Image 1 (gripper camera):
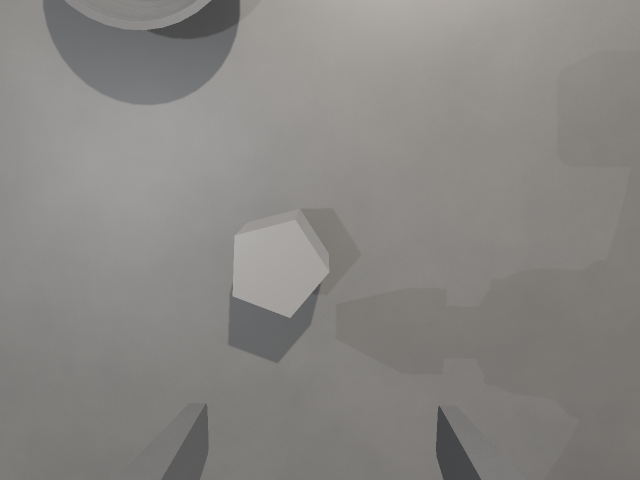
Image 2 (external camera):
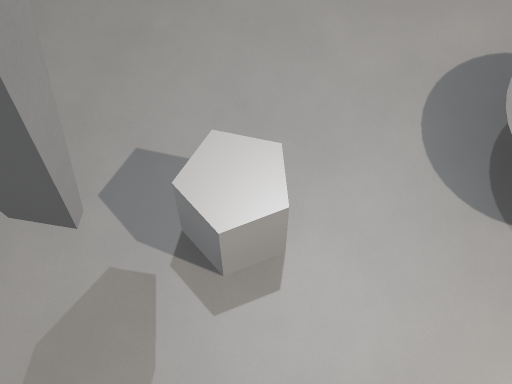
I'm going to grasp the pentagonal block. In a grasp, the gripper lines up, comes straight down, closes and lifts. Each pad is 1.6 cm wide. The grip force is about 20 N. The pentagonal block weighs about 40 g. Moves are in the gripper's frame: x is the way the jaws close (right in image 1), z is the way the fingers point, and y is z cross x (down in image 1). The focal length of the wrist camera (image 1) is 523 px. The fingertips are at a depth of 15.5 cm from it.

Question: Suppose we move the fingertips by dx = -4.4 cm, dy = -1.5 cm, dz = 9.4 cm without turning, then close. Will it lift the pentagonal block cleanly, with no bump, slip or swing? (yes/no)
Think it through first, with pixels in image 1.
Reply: Open fingertips: [157, 290] and [302, 291]
Their height above the table: 1.4 cm
Way in: a finger hits the pentagonal block at [299, 306].
Answer: no

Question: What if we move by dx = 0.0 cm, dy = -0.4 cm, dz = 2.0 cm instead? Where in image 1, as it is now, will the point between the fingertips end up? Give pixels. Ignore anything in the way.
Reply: [322, 384]

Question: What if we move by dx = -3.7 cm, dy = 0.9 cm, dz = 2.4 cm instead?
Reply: [215, 413]

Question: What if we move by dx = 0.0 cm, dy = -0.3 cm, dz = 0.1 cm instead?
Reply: [322, 417]

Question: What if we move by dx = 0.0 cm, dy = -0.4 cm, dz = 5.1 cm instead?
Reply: [322, 348]

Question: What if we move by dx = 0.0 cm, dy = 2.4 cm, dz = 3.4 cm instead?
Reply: [322, 437]

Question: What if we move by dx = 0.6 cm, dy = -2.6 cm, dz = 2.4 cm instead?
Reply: [339, 318]
